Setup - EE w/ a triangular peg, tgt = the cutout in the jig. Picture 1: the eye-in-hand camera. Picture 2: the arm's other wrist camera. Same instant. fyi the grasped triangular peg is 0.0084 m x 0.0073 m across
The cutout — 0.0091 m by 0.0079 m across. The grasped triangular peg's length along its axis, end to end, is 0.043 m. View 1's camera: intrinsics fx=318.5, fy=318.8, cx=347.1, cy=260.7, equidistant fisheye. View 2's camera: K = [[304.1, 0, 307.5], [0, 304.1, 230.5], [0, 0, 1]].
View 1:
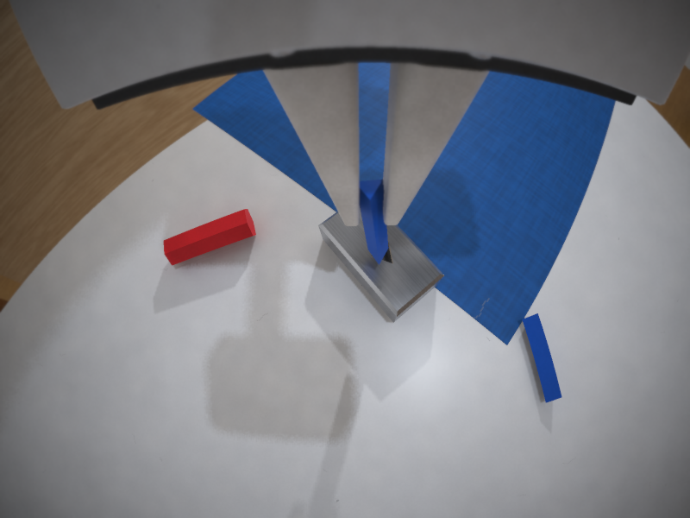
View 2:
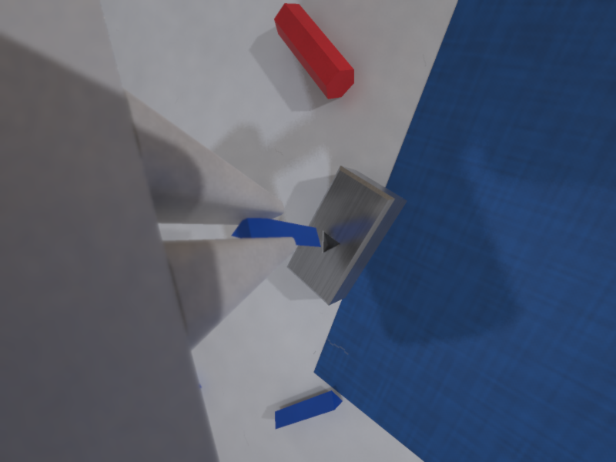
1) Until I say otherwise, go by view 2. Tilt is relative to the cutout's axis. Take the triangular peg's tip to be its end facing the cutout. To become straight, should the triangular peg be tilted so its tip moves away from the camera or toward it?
It should be tilted so its tip moves toward the camera.

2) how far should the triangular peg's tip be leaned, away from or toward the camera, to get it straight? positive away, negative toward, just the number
-5.3°

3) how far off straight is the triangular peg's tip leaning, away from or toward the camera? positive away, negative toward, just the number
+5.3°

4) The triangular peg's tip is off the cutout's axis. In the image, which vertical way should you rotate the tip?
Up

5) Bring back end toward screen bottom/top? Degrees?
Toward screen bottom, 6.1°

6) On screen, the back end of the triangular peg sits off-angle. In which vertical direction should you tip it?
Down

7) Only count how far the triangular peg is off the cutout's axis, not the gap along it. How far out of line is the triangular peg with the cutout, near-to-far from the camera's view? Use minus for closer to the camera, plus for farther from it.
+2.9 mm

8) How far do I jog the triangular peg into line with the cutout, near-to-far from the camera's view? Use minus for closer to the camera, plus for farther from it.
-2.9 mm

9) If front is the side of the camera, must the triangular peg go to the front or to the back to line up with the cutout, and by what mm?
To the front, 2.9 mm.

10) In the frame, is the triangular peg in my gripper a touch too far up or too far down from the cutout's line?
up

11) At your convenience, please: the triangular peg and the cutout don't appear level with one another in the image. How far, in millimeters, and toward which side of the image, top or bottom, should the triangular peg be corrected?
Toward the bottom, 2.3 mm

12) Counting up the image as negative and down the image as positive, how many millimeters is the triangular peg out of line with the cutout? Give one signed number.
-2.3 mm

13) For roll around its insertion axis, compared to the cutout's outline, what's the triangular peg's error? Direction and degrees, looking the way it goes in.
Clockwise 37.4°
